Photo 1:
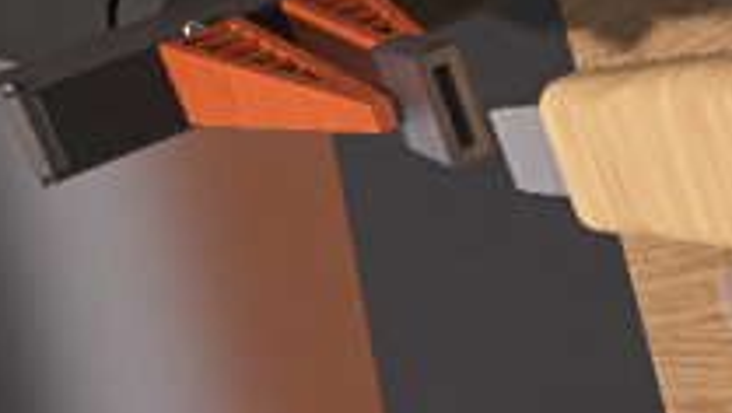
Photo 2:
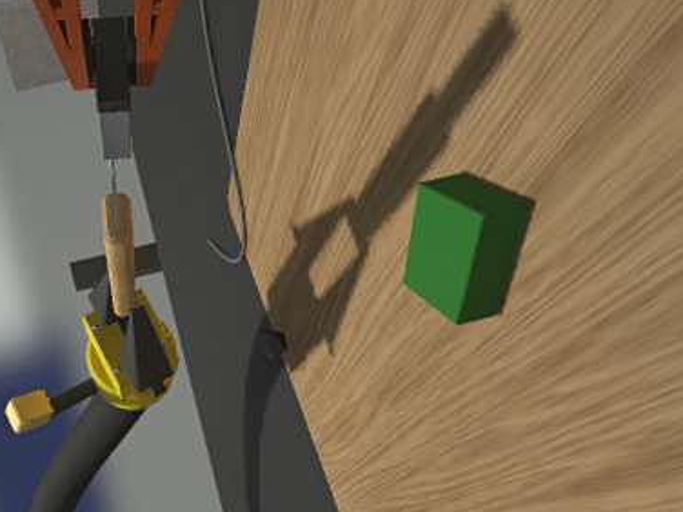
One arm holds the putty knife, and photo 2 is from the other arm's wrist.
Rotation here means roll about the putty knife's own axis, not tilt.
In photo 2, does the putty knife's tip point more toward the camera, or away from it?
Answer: toward
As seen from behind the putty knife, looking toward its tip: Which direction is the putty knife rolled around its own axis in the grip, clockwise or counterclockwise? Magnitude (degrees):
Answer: counterclockwise, 21.9 deg
